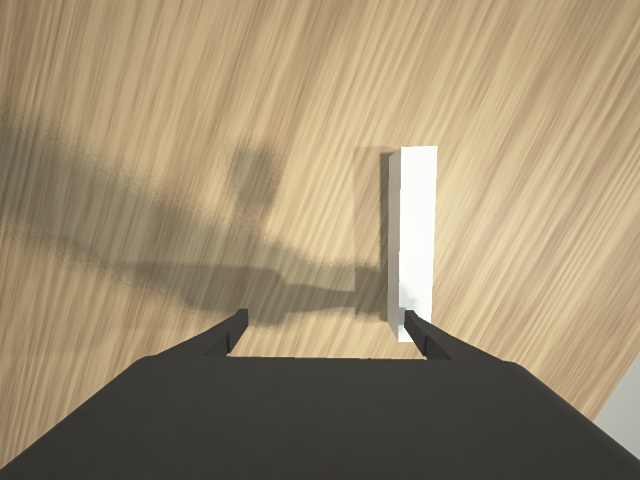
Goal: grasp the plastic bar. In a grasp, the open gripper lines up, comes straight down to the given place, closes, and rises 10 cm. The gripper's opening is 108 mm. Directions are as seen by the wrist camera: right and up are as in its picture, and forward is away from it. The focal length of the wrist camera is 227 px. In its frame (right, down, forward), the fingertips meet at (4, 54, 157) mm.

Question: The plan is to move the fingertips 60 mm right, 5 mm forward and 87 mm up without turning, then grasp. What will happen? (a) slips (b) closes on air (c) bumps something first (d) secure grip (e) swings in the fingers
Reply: d

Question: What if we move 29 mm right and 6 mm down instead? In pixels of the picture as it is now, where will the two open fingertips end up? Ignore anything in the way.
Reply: (289, 325) and (446, 327)
